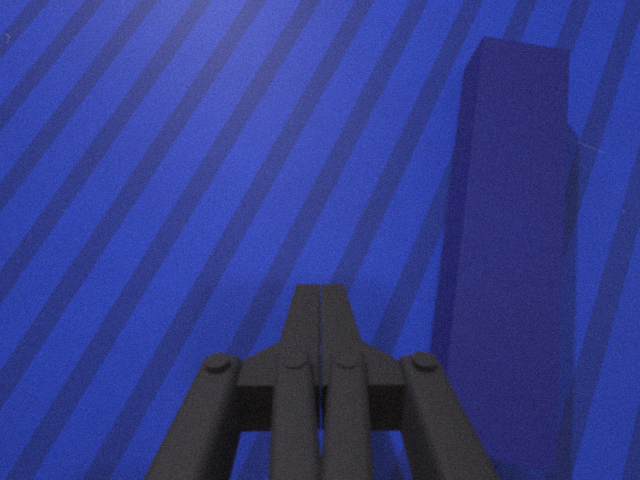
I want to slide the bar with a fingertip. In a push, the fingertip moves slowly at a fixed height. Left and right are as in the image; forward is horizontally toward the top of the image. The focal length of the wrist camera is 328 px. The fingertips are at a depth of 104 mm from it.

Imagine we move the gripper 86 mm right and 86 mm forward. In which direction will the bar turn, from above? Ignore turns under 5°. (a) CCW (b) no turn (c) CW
c

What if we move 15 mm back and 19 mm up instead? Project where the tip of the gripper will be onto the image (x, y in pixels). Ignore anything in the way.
(320, 355)

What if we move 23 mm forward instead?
(320, 230)
